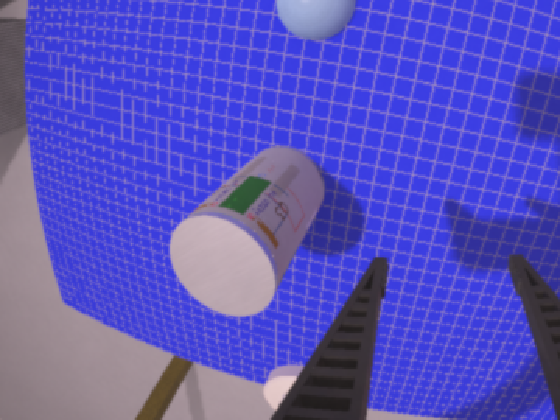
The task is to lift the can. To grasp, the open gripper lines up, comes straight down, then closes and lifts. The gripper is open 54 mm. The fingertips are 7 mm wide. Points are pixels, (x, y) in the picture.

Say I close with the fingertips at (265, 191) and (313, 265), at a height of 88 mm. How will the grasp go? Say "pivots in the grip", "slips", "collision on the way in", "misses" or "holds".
slips
